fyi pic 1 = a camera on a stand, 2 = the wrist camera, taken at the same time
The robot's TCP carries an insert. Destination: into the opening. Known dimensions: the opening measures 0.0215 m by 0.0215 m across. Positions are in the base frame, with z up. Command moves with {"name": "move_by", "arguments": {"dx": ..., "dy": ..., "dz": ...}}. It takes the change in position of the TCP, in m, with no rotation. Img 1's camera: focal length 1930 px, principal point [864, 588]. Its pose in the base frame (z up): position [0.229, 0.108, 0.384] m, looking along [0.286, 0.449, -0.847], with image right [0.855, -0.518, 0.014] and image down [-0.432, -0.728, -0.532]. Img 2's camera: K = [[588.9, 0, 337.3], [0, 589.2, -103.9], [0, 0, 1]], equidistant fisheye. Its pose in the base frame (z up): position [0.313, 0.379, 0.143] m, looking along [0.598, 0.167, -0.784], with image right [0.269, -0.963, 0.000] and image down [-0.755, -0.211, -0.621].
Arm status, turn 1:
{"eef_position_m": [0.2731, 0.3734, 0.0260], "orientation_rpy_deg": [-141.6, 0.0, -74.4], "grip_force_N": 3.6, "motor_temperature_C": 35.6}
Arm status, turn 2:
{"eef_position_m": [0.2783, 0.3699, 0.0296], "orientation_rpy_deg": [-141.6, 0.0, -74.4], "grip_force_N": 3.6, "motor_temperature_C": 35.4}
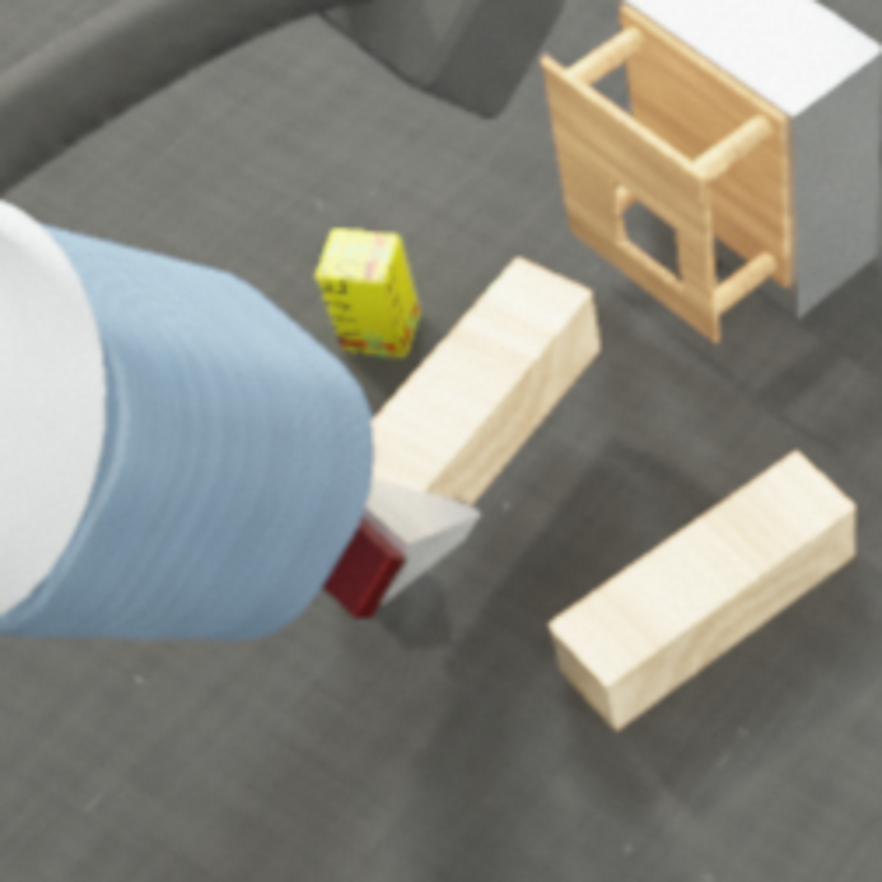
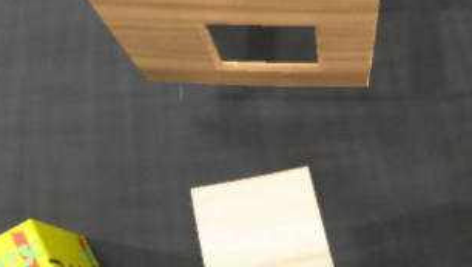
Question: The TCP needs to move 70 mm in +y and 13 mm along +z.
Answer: {"name": "move_by", "arguments": {"dx": 0.0000, "dy": 0.0700, "dz": 0.0130}}
